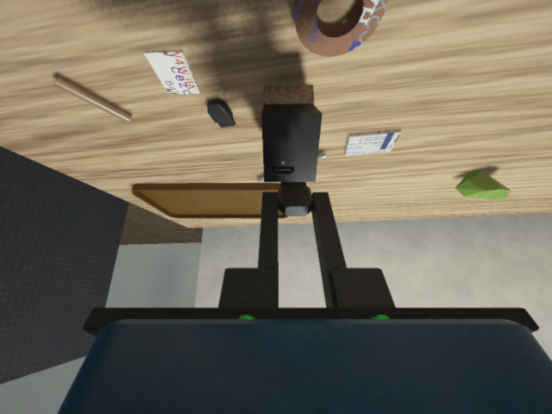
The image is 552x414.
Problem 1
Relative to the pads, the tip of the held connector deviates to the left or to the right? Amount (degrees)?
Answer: 0.0°
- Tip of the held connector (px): [293, 185]
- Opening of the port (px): [282, 170]
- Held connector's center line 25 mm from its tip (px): [296, 209]
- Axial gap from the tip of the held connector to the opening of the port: 23.1 mm
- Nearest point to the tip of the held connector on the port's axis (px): [283, 186]
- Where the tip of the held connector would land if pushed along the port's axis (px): [290, 169]
